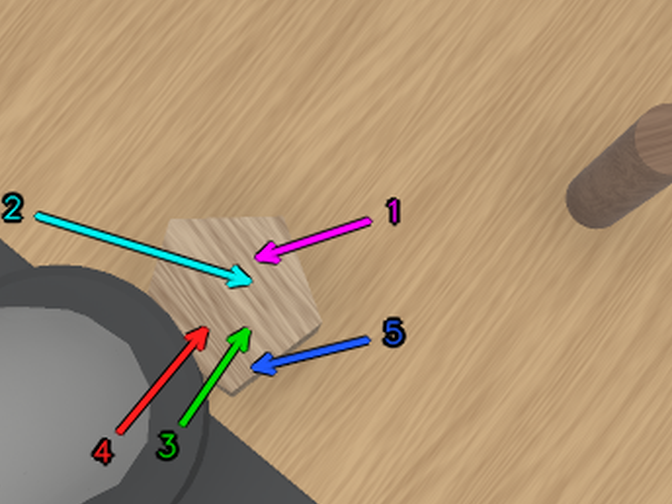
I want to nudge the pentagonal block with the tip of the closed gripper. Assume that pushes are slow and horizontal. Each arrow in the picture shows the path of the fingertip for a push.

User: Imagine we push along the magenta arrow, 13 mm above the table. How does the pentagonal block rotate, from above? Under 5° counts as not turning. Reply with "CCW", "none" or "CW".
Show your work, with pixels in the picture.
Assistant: The push goes from (368, 221) to (259, 257).
In the picture, it goes mostly left.
The center of mass is at (229, 301).
The push's line passes above the center of mass.
Pushing left, above the center of mass, turns it counterclockwise.
Answer: CCW
